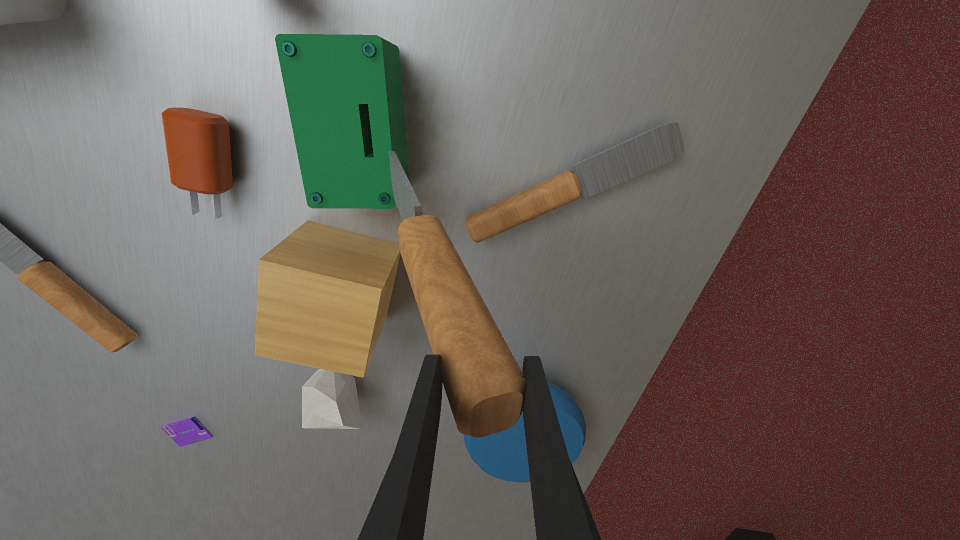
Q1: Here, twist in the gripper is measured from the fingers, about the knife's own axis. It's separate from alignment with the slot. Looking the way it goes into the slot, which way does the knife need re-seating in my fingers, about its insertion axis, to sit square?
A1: Counterclockwise

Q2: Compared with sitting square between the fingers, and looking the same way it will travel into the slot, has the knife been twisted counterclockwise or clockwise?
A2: clockwise

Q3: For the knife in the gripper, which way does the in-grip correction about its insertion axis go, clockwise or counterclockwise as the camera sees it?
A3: counterclockwise

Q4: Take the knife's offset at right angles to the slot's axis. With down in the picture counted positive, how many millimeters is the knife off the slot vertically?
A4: 15.0 mm

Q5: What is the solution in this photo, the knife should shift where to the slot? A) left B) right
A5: A

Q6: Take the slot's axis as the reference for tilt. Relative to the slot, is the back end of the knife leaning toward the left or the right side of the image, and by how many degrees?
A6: Toward the right side, 18.4 degrees

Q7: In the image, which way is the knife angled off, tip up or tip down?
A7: Tip up

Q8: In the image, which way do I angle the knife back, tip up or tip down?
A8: Tip down

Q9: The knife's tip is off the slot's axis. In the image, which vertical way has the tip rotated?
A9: Up
